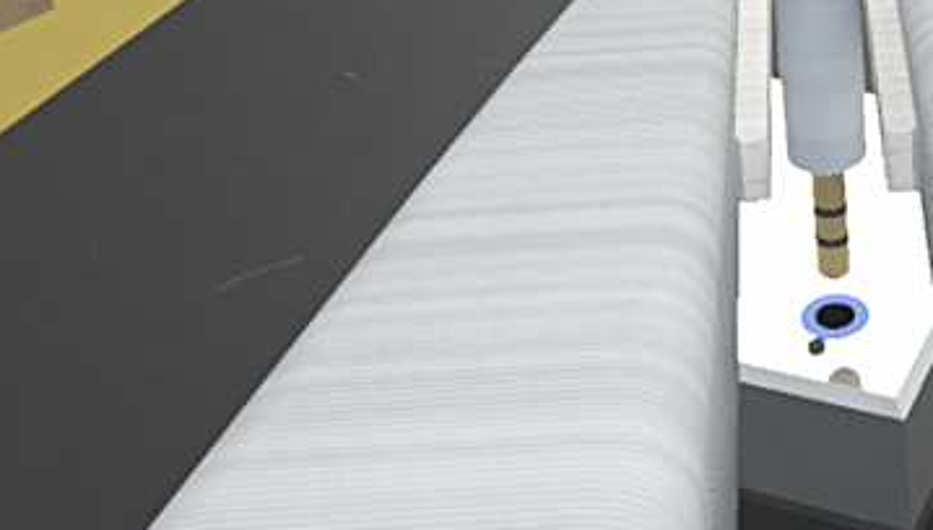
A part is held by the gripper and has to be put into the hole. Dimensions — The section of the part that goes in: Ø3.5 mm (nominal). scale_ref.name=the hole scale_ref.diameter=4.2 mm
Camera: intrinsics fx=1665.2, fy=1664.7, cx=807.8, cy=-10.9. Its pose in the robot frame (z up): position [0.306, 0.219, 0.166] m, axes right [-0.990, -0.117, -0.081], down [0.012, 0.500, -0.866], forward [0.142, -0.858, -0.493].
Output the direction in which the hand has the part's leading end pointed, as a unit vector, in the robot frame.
[0.01, 0.07, -1.00]
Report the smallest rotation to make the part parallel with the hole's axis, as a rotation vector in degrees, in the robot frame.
[-4, 1, 0]
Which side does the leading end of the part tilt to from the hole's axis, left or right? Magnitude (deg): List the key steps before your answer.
Leading end at [834, 273]
20 mm back along its center line: [823, 98]
If it were straight, that would be at [818, 106]
The difference has a component of 5.4 px right
At about 10.65 px/mm, that's 5.4 / 10.65 = 0.5 mm
Its upper end leans asin(0.5 / 20) = 1° that way, so its leading end points left
Answer: 1° left
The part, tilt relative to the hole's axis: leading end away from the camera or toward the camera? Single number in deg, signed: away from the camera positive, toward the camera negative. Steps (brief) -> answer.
If it were straight, the part would be seen about 51° from end-on
It's seen about 55° from end-on
Its upper end leans 55 - 51 = 4° away from the camera, so its leading end points toward the camera
Answer: -4
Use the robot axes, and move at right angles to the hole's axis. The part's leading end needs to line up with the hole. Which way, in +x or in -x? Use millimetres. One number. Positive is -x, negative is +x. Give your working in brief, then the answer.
Move right ≈ -0.3 mm, along [-0.99, -0.16, 0.00]
Move away from the camera ≈ 0.0 mm, along [0.16, -0.99, 0.00]
x: -0.3 × -0.99 + 0.0 × 0.16 = 0.3 mm
Answer: -0.3
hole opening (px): [835, 316]
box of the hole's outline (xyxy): [814, 302, 855, 330]
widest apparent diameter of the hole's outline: 42 px
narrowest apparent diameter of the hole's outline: 28 px
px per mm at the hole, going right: 9.9
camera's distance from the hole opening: 17.2 cm
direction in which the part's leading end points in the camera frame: [0.06, 0.90, 0.43]
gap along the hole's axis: 5.5 mm
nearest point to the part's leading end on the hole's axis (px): [831, 273]
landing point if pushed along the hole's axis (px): [838, 315]
